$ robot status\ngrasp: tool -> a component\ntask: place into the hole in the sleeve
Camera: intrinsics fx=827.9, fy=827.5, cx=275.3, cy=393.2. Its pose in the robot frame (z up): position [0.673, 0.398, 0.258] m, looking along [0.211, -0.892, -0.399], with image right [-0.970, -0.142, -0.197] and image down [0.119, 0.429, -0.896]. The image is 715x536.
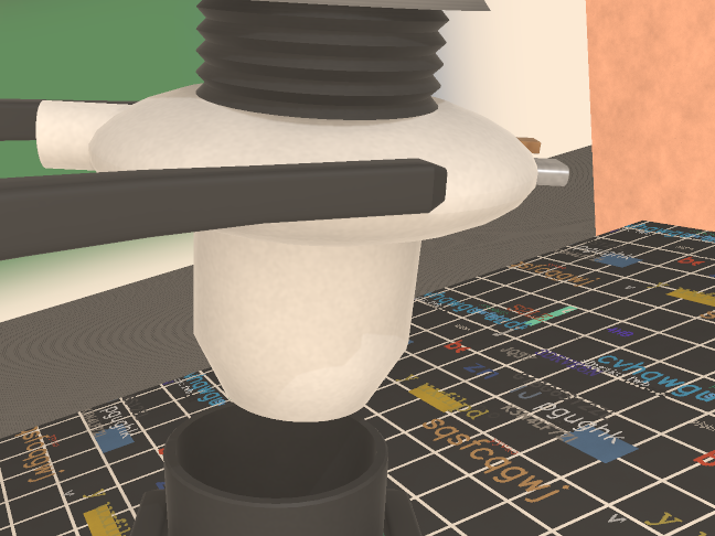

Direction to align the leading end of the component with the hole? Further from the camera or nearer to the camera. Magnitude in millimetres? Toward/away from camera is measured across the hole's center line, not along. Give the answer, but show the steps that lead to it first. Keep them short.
Leading end at [296, 387], hole at [275, 444]
Gap along the axis ≈ 10.1 mm
Pushed straight in, it lands at [296, 449]
Its miss has a component of 4.8 px nearer to the camera
Scale that way ≈ 3.21 px/mm
Offset = 4.8 / 3.21 = 1.5 mm
Final answer: 1.5 mm further
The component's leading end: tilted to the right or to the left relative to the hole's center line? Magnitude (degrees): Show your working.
Leading end at [296, 387]
30 mm back along its center line: [310, 176]
If it were straight, that would be at [299, 175]
The difference has a component of 11.3 px to the right
At about 7.81 px/mm, that's 11.3 / 7.81 = 1.4 mm
Its back end leans asin(1.4 / 30) = 3° that way, so its leading end points to the left
Final answer: 3 deg left
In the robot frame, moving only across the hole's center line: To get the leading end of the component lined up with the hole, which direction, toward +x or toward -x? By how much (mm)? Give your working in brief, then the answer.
Move to the right ≈ -3.1 mm, along [-0.97, -0.13, -0.20]
Move further from the camera ≈ 1.5 mm, along [0.13, -0.99, 0.02]
x: -3.1 × -0.97 + 1.5 × 0.13 = 3.2 mm
Final answer: 3.2 mm +x
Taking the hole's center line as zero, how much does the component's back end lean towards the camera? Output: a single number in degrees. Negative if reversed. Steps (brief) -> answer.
If it were straight, the component would be seen about 65° from end-on
It's seen about 64° from end-on
Its back end leans 65 - 64 = 1° nearer to the camera, so its leading end points further from the camera
Final answer: 1
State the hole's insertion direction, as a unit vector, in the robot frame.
[0.20, 0.01, -0.98]
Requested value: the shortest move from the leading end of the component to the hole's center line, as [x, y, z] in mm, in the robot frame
[3.2, -1.1, 0.6]
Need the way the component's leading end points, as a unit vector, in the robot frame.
[0.25, 0.00, -0.97]
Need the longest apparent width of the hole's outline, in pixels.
201
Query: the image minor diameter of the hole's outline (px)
97
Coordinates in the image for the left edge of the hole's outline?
[175, 443]
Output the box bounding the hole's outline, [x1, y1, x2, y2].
[175, 401, 376, 497]
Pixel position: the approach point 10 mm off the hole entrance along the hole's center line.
[275, 384]
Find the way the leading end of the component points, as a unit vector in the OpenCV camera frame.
[-0.05, 0.90, 0.44]
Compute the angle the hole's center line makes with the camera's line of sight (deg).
61
